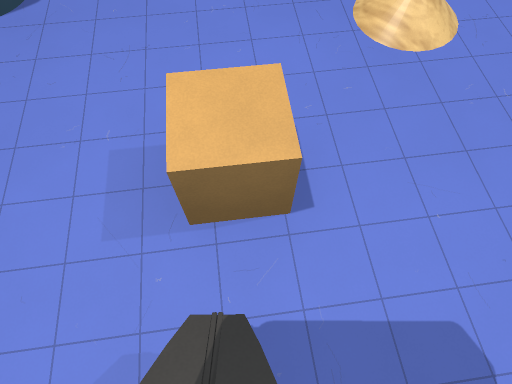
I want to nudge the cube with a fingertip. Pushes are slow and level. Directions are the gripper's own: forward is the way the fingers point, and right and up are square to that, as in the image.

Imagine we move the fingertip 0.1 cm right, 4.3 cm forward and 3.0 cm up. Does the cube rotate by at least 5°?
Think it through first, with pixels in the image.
The push goes from (219, 332) to (229, 170).
In the image, it goes mostly up.
The center of mass is at (232, 148). Projected to the push's height, it's at (231, 137).
The push's line passes through the center of mass.
Pushing up, through the center of mass, slides it with almost no turn.
Answer: No
